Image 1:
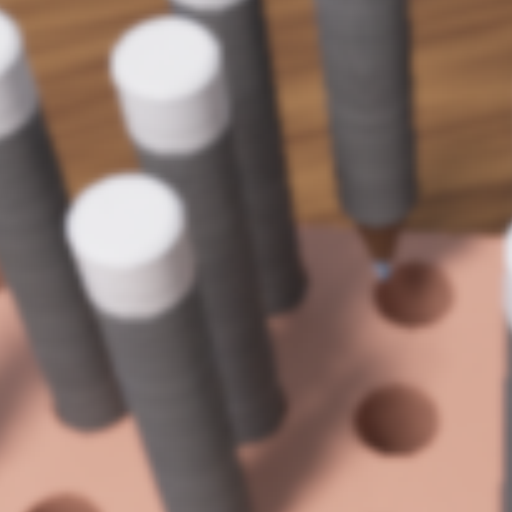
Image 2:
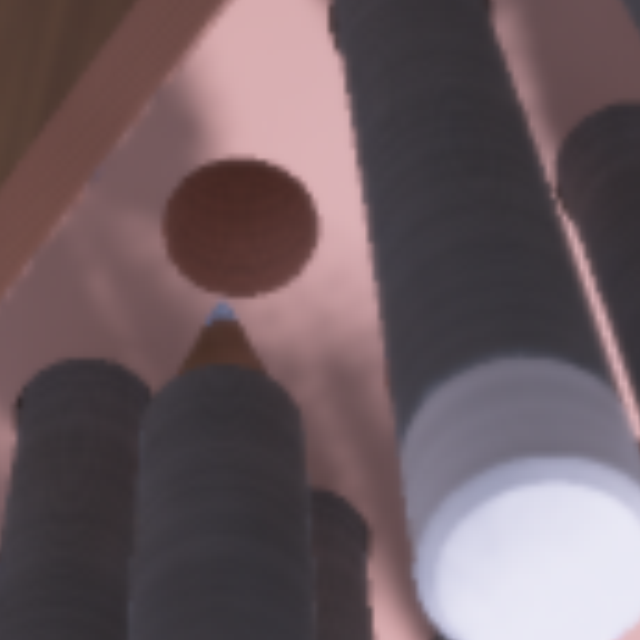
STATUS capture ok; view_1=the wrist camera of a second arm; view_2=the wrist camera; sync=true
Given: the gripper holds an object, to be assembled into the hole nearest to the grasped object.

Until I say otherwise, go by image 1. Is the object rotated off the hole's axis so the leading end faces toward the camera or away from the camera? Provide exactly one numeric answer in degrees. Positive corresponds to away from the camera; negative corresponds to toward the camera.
0
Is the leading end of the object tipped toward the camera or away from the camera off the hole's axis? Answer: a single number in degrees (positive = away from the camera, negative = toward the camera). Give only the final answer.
0
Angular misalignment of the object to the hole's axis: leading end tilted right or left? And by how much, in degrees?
0 deg
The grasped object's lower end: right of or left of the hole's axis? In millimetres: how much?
left, 5.0 mm
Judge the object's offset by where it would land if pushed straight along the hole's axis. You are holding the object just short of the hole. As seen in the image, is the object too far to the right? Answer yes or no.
No
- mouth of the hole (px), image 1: (413, 295)
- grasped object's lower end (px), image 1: (384, 274)
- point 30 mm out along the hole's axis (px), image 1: (407, 188)
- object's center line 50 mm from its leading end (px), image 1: (368, 76)
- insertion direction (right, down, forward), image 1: [0.03, 0.53, 0.85]
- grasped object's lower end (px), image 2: (222, 307)
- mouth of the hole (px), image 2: (240, 228)
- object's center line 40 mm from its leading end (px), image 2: (222, 554)
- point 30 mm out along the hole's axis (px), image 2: (243, 386)
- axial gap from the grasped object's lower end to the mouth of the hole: 7.3 mm
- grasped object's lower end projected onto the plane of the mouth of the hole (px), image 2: (222, 272)
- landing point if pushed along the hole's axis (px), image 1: (386, 299)
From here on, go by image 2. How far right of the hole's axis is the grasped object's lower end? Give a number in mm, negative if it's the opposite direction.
-1.8
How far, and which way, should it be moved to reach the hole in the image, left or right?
1.8 mm right
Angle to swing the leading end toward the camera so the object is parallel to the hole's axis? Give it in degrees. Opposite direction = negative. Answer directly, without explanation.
0
